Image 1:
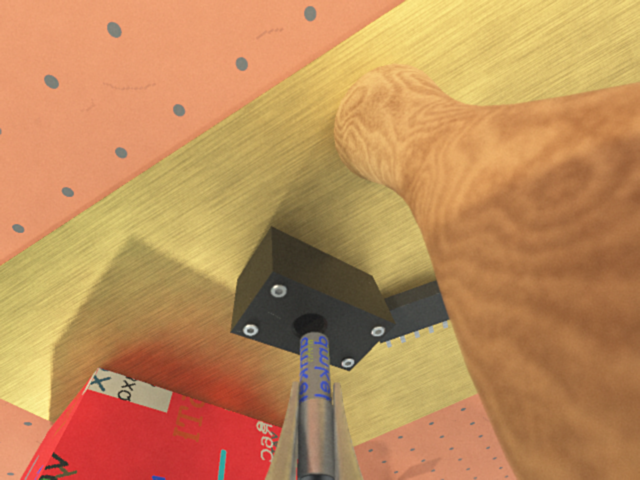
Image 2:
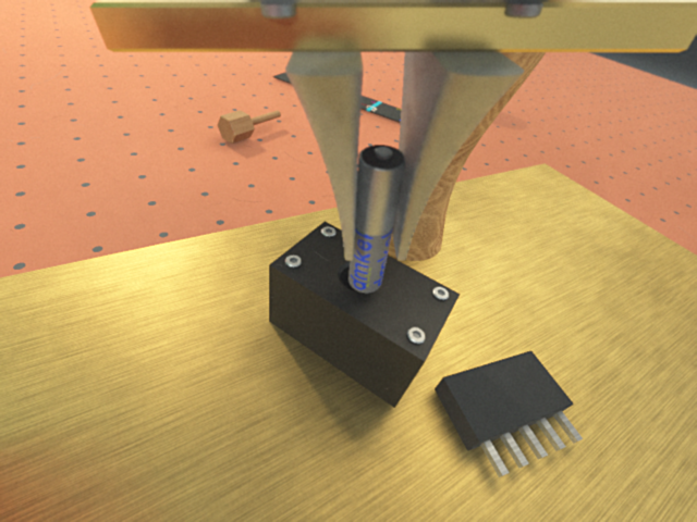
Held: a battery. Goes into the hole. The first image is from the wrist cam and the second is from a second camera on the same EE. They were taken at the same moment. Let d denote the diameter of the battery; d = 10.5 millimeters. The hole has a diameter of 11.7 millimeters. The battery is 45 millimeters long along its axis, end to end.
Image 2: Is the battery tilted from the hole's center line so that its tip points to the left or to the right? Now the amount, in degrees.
Right, 5°
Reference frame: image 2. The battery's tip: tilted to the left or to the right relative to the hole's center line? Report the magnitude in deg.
Right, 5°
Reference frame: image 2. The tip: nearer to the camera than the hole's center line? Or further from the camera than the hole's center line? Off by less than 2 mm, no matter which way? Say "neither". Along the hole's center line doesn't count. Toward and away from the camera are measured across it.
Nearer
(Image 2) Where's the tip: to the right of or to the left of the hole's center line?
Right
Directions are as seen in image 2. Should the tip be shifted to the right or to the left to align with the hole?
Left
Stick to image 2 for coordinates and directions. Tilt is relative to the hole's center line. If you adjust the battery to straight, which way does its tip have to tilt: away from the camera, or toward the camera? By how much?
Toward the camera, 6 degrees
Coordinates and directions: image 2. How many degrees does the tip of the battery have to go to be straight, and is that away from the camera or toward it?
6°, toward the camera
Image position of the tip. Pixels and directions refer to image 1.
(314, 340)
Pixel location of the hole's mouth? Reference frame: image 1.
(309, 326)
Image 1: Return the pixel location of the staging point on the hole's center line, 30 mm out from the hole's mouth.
(321, 402)
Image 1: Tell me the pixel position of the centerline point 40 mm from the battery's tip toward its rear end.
(316, 464)
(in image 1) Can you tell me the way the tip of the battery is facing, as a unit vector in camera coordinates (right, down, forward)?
[-0.02, -0.57, 0.82]
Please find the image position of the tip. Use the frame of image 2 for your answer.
(365, 280)
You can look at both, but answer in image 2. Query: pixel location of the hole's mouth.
(358, 276)
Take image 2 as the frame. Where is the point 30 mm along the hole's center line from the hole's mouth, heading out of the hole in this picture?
(379, 201)
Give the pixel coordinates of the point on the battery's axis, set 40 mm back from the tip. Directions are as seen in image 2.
(380, 171)
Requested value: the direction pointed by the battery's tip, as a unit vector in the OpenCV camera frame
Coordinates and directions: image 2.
[-0.04, 0.66, 0.75]
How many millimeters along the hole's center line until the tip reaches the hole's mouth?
3.0 mm
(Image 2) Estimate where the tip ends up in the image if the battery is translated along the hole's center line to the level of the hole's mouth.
(363, 286)
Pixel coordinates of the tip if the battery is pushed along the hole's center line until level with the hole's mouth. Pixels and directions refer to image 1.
(313, 334)
